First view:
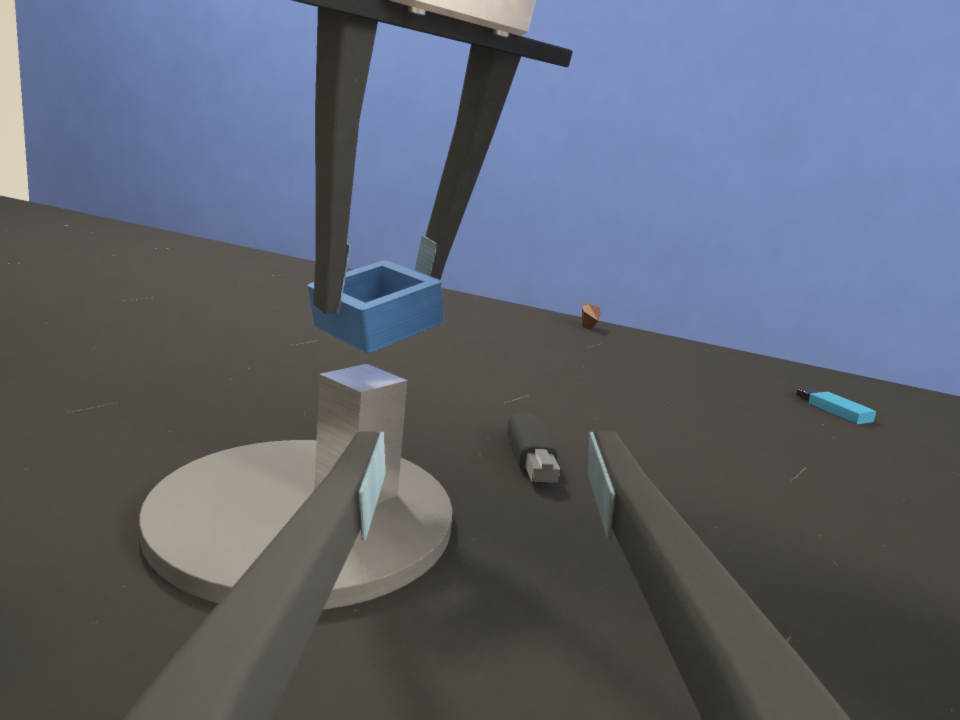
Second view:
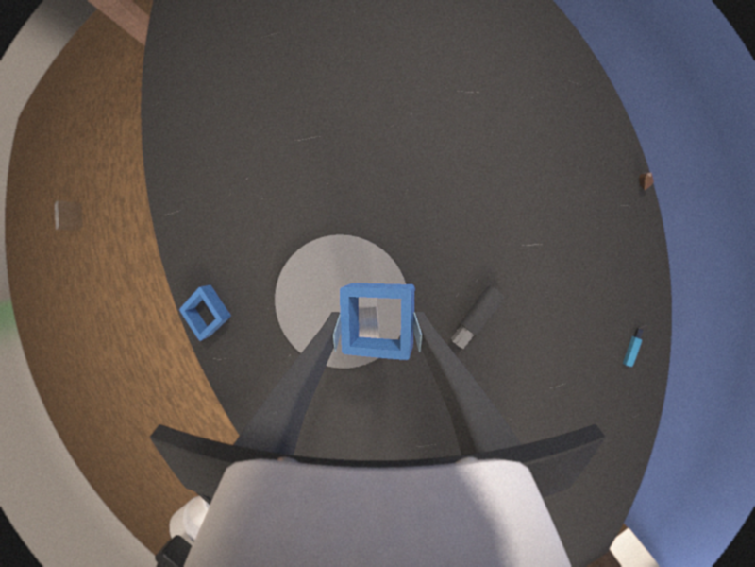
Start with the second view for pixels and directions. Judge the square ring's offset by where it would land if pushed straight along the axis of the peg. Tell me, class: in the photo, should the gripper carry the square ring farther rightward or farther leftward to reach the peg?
It should carry it farther leftward.
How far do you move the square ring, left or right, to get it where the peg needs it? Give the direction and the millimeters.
13 mm left
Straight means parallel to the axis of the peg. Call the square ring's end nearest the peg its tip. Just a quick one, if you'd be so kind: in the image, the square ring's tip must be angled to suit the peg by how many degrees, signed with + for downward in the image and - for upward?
+2°
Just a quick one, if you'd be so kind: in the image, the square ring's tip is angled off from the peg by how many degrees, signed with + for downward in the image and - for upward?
-2°
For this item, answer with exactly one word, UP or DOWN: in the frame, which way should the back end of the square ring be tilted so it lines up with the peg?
UP
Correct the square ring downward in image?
Yes
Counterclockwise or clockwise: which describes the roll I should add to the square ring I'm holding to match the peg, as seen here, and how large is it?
Counterclockwise, 7°.
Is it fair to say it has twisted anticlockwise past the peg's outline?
No
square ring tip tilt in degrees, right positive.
13
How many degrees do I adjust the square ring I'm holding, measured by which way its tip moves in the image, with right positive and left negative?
-13°
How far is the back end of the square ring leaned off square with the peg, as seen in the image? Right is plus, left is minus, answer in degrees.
-13°
